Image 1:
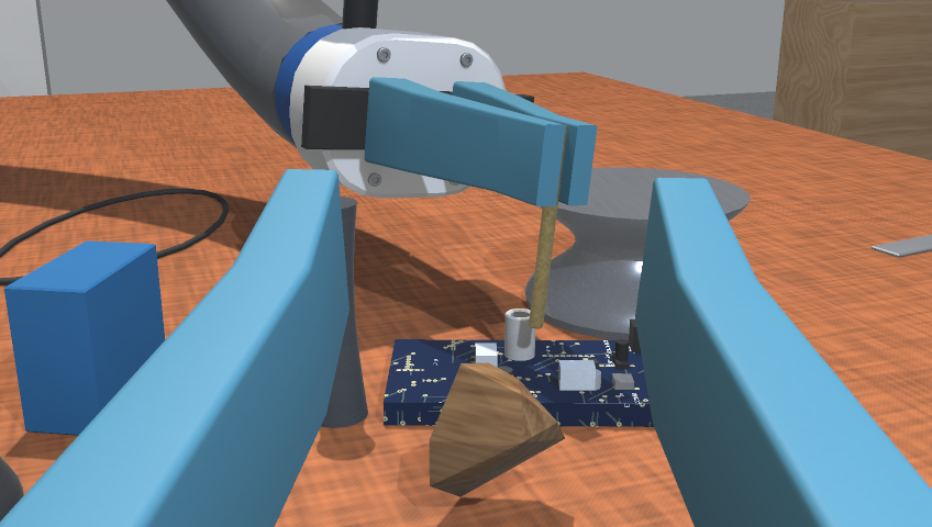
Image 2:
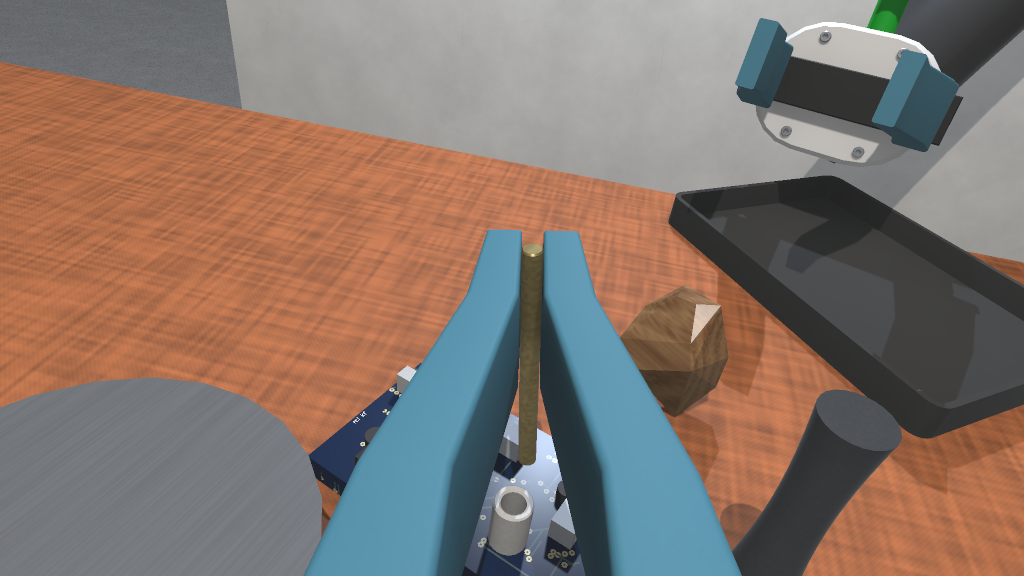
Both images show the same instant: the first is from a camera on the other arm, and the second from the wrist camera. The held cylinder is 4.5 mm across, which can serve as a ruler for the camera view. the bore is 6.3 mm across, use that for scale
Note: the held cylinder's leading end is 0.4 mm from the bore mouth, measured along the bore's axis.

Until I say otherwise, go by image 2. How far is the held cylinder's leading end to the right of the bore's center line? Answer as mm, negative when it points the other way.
1.3

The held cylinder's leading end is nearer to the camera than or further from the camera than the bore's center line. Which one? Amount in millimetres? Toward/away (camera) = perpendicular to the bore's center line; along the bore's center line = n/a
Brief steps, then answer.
Image 2: tip at (527, 459), bore at (514, 502)
Image 1: tip at (535, 326), bore at (520, 313)
Let g be the gap along the axis, d the offset away from image 2's camera, and s the offset to the right in image 2
s ≈ 1.3 mm
In image 2 it looks 10.7 mm out along the axis: 0.58 g + 0.81 d - 0.01 s = 10.7
In image 1 it looks -4.0 mm out along the axis: 0.93 g - 0.32 d - 0.16 s = -4.0
Solving: g = 0.4 mm, d = 13.0 mm
Answer: 13.0 mm further

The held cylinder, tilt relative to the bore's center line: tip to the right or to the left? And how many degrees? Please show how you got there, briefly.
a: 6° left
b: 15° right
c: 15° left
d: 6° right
Tip at (527, 459)
50 mm back along its center line: (531, 300)
If it were straight, that would be at (556, 302)
The difference has a component of 25.3 px to the left
At about 4.84 px/mm, that's 25.3 / 4.84 = 5.2 mm
Its rear end leans asin(5.2 / 50) = 6° that way, so its tip points to the right
Answer: d

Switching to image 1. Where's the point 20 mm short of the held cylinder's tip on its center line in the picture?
(543, 264)

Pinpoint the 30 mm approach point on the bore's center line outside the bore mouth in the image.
(522, 223)

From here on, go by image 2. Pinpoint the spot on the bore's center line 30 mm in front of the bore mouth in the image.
(529, 414)

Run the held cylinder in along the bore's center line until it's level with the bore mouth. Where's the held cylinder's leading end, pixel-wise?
(526, 460)

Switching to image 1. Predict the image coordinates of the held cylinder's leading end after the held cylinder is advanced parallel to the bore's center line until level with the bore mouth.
(535, 327)

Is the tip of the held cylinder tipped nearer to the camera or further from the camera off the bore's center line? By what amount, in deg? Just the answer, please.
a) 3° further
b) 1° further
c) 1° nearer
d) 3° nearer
d

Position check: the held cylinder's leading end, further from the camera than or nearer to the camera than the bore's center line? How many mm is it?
12.1 mm nearer
